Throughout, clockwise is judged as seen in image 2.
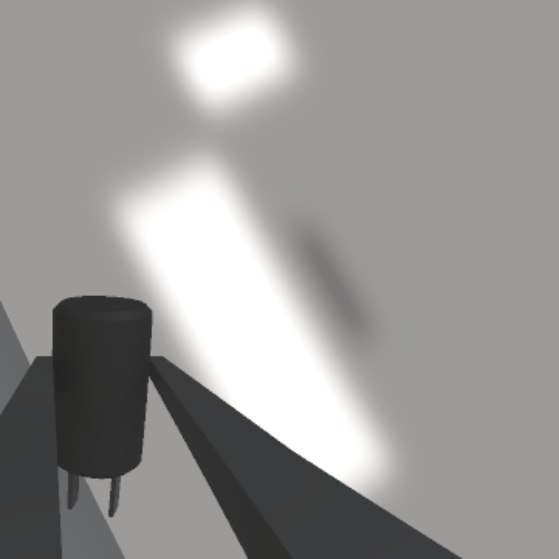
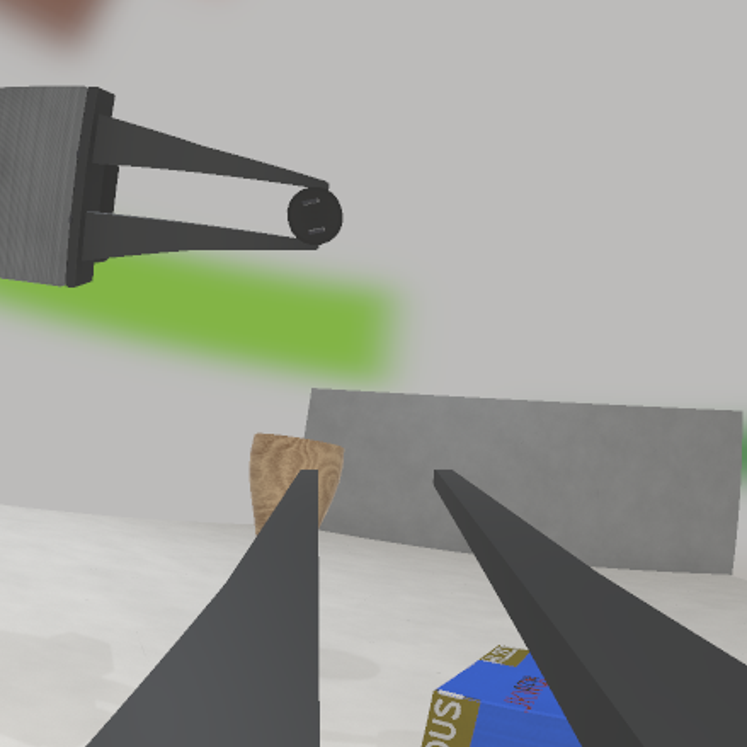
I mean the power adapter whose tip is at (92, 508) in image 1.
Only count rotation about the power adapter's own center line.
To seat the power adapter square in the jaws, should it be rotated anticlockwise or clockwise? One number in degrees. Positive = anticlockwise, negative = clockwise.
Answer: -21

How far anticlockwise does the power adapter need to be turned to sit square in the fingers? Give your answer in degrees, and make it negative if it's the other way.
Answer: -21

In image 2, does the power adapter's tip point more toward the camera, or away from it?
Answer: Toward
